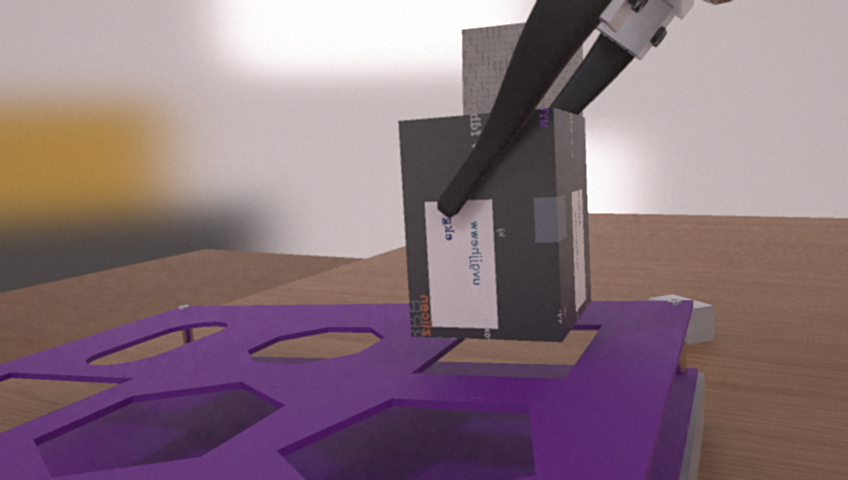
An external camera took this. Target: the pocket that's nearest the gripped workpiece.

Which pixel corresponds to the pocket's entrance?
(513, 346)

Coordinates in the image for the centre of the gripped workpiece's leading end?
(508, 317)

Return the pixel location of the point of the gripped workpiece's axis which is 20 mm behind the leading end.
(505, 249)

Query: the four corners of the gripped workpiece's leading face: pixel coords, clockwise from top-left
(411, 336), (468, 299), (591, 301), (562, 342)

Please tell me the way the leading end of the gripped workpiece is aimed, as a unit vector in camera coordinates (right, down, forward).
[0.06, 0.99, 0.10]

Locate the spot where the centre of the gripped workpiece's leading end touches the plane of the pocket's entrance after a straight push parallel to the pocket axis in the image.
(510, 343)

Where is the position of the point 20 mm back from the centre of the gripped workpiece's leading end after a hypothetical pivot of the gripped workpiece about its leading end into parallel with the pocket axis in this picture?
(502, 250)

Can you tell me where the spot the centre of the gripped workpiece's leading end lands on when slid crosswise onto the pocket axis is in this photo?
(511, 320)

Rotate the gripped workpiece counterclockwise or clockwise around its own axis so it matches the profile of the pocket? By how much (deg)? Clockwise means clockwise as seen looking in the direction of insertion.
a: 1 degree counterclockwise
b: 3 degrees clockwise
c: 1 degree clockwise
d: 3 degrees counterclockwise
b

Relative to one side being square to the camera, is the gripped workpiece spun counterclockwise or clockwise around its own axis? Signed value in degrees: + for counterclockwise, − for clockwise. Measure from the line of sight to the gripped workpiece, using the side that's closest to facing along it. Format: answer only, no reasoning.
-15

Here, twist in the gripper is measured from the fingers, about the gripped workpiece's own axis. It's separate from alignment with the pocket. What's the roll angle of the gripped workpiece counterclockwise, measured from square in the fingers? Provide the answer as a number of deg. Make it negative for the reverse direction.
0

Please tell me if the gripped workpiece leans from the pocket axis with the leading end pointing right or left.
Left

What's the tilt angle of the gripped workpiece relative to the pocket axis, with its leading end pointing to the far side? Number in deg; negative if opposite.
-1

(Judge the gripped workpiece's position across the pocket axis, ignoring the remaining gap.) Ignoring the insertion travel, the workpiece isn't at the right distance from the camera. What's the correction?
Bring it closer to the camera.

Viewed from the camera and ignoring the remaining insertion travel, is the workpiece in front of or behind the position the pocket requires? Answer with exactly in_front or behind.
behind
